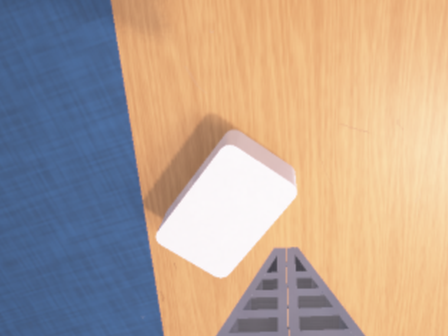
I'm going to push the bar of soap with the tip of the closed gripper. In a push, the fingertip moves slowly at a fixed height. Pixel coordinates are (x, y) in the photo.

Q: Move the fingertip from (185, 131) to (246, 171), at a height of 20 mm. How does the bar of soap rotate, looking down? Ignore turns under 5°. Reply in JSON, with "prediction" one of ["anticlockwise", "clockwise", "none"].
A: {"prediction": "clockwise"}
